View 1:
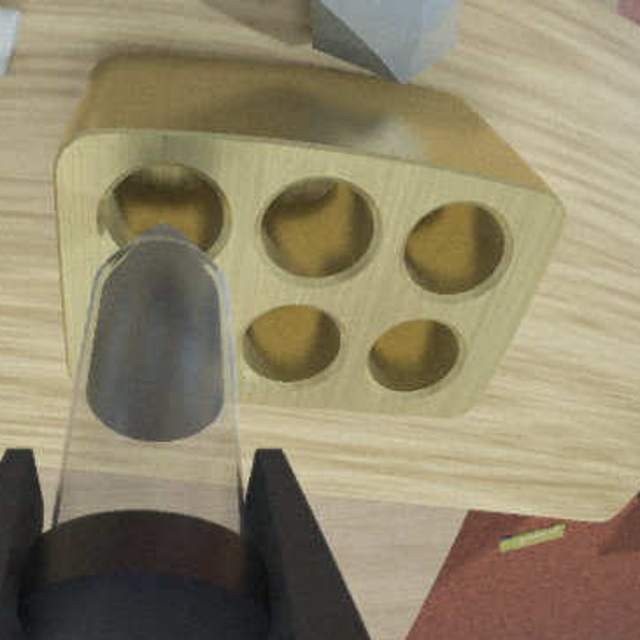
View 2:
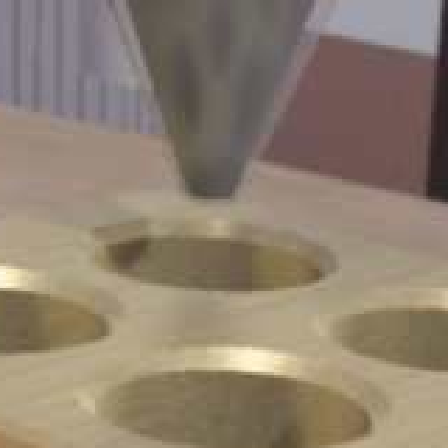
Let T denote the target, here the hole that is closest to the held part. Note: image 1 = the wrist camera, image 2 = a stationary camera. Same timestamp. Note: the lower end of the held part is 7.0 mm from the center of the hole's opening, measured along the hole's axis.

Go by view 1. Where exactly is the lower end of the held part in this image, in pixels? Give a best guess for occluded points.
(163, 235)

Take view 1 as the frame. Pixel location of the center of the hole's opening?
(164, 222)

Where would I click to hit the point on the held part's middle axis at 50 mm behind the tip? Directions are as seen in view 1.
(156, 377)

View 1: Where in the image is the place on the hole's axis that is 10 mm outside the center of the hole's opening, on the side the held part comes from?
(163, 242)

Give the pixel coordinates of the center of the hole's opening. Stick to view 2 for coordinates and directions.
(207, 253)

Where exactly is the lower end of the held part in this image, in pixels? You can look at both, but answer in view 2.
(210, 199)

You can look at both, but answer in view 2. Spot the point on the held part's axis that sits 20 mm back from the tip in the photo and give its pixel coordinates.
(216, 40)

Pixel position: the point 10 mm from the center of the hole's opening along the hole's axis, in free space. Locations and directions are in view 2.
(211, 176)

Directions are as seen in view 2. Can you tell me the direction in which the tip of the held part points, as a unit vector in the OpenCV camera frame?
[-0.11, 0.90, 0.43]

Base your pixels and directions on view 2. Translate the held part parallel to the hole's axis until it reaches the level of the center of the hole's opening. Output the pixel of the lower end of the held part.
(207, 252)

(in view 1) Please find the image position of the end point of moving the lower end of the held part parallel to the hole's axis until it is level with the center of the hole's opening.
(163, 221)

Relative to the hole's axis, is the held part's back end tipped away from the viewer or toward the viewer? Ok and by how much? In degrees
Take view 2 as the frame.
0°

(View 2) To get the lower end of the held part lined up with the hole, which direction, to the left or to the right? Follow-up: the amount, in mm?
0 mm

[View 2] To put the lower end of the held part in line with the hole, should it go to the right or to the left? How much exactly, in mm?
0 mm
